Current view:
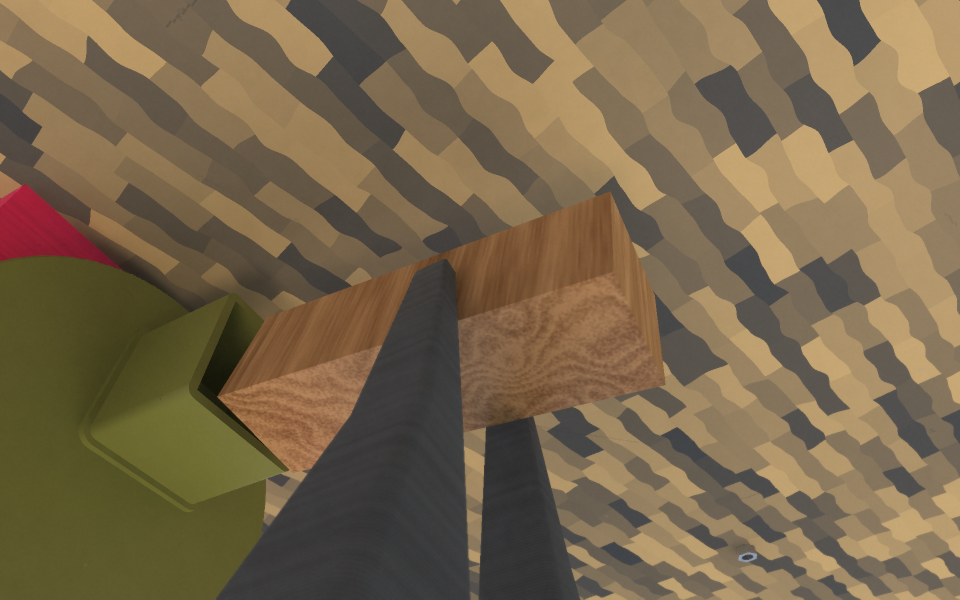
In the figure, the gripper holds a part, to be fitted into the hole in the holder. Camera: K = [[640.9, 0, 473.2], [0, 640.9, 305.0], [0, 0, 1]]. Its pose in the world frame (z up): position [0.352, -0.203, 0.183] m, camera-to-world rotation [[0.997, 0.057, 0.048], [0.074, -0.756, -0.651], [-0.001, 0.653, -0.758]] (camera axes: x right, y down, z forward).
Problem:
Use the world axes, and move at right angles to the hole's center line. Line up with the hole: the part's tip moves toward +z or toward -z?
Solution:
-z
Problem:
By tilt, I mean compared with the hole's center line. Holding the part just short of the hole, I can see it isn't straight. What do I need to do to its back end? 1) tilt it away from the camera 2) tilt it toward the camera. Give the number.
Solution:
1
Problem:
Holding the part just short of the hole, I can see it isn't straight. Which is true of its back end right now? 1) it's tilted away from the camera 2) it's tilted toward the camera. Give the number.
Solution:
2
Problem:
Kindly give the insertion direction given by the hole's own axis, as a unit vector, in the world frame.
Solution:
[-0.85, -0.53, 0.00]
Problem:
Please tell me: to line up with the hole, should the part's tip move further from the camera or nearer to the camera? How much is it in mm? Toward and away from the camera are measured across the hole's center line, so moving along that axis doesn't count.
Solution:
4.9 mm further
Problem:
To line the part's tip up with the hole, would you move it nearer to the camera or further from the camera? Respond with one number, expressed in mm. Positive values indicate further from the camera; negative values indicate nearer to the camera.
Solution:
+4.9
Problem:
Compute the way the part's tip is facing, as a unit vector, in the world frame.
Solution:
[-0.84, -0.53, -0.11]
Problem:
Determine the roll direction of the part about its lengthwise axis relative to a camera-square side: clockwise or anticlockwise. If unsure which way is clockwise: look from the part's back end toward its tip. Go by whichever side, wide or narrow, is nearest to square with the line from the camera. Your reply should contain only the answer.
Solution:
anticlockwise
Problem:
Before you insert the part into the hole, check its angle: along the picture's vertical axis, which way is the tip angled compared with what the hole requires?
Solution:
Up
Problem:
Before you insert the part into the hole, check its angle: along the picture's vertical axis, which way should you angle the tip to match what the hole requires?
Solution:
Down
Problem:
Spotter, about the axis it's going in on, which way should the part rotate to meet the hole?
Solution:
Counterclockwise
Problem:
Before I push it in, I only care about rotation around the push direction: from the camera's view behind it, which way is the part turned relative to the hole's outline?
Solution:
Clockwise
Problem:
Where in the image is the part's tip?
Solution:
(279, 393)
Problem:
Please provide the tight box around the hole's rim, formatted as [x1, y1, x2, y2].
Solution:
[197, 301, 308, 462]
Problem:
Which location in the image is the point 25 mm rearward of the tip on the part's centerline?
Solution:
(345, 373)
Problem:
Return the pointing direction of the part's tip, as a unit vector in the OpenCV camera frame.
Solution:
[-0.88, 0.28, 0.39]
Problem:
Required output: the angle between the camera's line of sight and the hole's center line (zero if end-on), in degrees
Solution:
53
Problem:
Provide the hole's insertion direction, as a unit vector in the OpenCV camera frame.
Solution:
[-0.88, 0.36, 0.31]
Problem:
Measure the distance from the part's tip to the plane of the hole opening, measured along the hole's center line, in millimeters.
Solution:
8.4
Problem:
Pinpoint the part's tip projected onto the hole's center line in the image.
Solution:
(281, 371)
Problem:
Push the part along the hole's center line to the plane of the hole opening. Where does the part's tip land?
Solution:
(257, 402)
